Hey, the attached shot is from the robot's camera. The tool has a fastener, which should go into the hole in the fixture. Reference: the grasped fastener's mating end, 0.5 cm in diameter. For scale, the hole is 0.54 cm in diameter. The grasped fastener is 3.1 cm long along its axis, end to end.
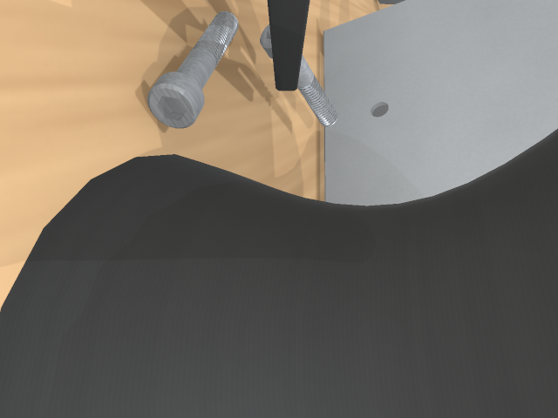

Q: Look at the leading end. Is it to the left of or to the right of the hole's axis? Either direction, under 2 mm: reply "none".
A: left
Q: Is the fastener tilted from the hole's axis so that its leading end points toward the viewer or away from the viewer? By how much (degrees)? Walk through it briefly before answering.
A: If it were straight, the fastener would be seen about 43° from end-on
It's seen about 43° from end-on
Its rear end leans 43 - 43 = 0°
=> 0°
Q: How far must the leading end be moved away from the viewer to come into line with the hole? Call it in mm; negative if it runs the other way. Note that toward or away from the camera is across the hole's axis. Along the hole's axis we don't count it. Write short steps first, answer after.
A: Leading end at (329, 119), hole at (379, 109)
Gap along the axis ≈ 18.0 mm
Pushed straight in, it lands at (351, 155)
Its miss has a component of 26.8 px toward the viewer
Scale that way ≈ 2.6 px/mm
Offset = 26.8 / 2.6 = 10.3 mm
=> 10.3
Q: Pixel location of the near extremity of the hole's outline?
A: (382, 115)
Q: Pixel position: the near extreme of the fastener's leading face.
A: (332, 125)
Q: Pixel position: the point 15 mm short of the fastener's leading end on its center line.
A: (306, 81)
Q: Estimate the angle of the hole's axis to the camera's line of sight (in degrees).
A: 41°
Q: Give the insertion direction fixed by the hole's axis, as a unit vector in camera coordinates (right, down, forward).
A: [0.45, 0.43, 0.78]
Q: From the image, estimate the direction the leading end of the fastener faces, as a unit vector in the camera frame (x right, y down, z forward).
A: [0.45, 0.43, 0.78]
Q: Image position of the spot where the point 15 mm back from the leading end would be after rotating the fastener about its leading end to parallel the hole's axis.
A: (306, 81)
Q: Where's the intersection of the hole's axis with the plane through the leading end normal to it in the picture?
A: (361, 68)
